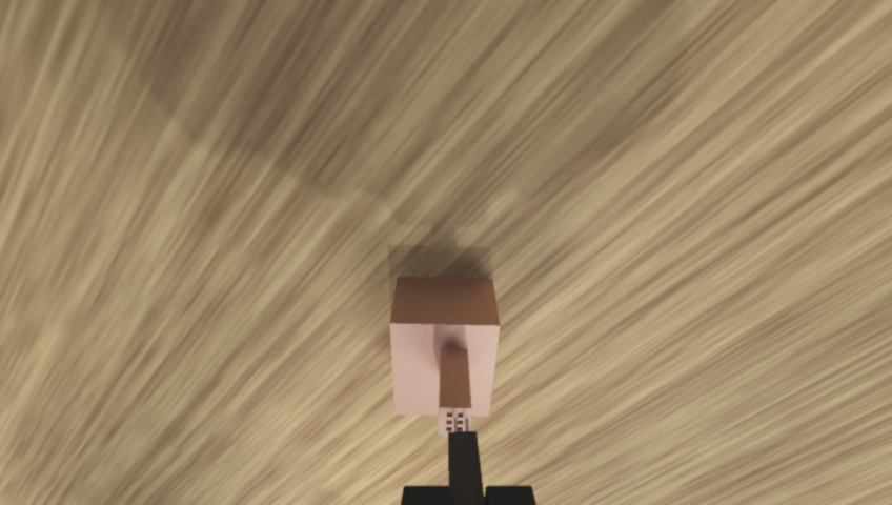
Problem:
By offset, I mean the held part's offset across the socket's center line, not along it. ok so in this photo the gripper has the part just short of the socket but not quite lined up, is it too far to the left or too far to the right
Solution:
too far to the right
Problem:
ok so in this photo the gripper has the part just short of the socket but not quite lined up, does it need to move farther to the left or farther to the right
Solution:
farther to the left
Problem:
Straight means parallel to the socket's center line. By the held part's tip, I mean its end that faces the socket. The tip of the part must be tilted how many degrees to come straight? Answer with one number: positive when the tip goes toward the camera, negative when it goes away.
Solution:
+12°
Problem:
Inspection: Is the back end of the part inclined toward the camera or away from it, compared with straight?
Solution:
The back end is inclined 12° toward the camera.
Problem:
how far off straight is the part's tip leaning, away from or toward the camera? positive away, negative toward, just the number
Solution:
+12°
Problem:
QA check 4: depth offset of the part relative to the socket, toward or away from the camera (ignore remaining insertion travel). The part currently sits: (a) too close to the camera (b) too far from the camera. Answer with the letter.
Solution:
a
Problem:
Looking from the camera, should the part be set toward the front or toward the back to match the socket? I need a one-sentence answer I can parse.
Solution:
It should be set toward the back.
